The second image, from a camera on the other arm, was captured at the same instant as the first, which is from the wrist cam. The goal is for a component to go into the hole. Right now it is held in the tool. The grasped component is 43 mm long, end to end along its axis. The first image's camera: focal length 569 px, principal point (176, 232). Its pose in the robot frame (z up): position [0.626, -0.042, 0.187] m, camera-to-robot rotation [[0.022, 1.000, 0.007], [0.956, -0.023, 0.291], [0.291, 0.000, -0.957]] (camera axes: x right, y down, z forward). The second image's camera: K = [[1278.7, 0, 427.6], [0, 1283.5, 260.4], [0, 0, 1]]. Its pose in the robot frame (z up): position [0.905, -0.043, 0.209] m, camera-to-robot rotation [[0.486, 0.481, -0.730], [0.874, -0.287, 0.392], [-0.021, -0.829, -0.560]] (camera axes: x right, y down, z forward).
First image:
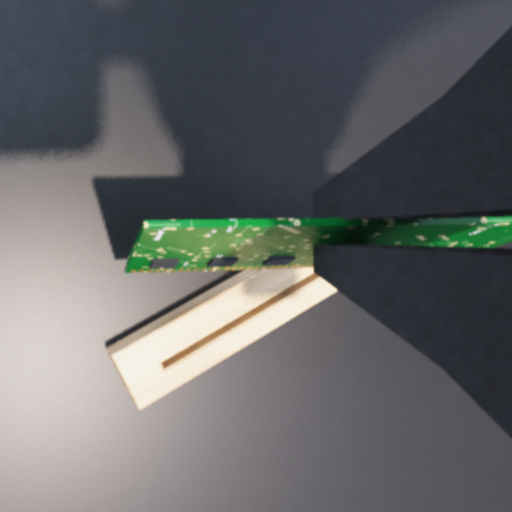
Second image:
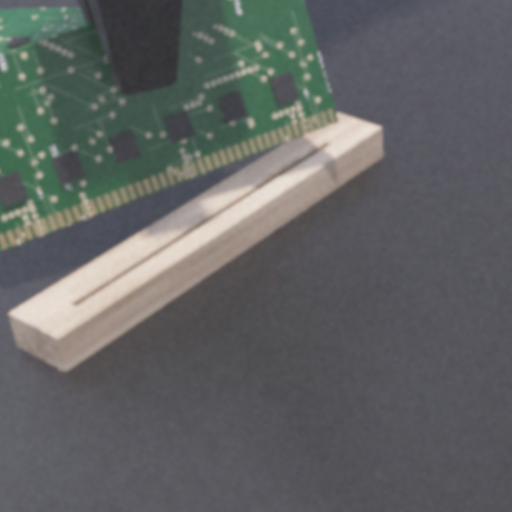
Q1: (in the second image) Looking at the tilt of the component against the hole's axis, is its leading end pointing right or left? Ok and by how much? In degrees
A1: Right, 10°
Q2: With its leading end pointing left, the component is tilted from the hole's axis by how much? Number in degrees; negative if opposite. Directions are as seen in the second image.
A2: -10
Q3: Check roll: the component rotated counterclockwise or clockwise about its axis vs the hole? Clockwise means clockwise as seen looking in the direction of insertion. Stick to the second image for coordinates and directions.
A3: Clockwise
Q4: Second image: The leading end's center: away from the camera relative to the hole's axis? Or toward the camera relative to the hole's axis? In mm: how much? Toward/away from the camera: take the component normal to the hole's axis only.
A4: Away, 4 mm
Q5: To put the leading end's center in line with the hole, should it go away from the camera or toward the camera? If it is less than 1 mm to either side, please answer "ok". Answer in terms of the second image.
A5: Toward
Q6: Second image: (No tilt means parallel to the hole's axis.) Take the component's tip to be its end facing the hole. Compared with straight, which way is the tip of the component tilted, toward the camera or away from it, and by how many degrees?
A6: Toward the camera, 13°
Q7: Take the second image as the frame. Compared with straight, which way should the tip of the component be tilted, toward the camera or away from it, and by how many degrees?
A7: Away from the camera, 13°
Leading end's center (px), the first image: (292, 265)
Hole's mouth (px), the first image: (299, 285)
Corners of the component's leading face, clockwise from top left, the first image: (133, 266), (435, 258), (436, 264), (133, 272)
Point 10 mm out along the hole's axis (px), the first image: (318, 289)
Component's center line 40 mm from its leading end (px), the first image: (364, 225)
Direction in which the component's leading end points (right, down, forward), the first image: [-0.17, 0.26, 0.95]
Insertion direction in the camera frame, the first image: [-0.29, 0.00, 0.96]
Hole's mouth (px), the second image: (212, 214)
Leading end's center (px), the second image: (175, 183)
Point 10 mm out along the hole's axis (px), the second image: (208, 179)
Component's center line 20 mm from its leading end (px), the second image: (149, 107)
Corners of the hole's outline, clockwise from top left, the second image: (76, 297), (321, 142), (327, 144), (82, 300)
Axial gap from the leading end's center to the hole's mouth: 7 mm
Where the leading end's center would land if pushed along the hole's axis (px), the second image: (179, 209)
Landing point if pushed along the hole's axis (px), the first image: (279, 264)
